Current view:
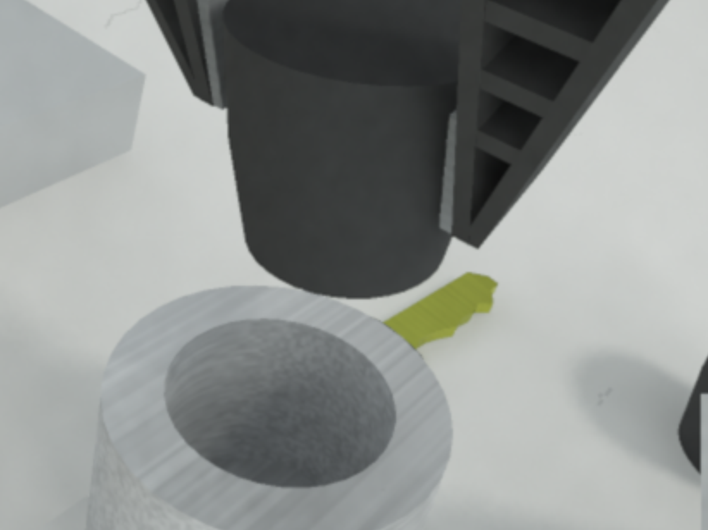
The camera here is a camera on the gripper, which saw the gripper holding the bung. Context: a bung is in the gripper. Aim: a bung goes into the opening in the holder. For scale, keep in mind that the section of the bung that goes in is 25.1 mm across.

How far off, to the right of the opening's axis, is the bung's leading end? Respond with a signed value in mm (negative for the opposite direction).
2.5

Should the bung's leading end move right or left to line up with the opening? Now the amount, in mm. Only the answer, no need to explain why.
2.5 mm left

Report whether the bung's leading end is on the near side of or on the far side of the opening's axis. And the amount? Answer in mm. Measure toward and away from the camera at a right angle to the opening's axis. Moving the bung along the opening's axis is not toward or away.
4.5 mm to the far side

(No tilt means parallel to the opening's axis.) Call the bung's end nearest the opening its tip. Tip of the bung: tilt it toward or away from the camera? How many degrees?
Toward, 2°

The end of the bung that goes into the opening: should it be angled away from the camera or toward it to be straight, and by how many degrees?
Toward the camera, 2°

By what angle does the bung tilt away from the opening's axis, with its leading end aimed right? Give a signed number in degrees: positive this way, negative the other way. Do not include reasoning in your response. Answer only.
6

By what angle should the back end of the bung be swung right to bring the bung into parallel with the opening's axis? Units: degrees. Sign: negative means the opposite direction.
6
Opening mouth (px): [282, 394]
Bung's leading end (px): [345, 235]
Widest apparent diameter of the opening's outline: 235 px
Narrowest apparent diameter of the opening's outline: 164 px
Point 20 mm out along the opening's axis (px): [317, 246]
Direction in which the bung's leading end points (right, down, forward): [-0.10, 0.86, 0.50]
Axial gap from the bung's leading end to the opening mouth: 19.2 mm
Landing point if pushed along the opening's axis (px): [310, 373]
